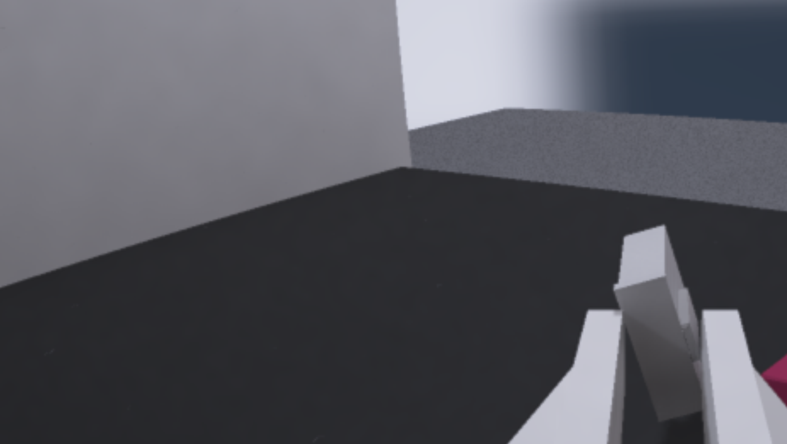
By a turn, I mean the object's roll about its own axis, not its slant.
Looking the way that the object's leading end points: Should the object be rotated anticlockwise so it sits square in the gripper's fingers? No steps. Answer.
No
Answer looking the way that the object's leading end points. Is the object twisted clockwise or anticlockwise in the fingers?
Anticlockwise
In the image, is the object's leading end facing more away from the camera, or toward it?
Away
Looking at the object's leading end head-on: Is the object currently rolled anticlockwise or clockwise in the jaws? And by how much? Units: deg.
17 degrees clockwise
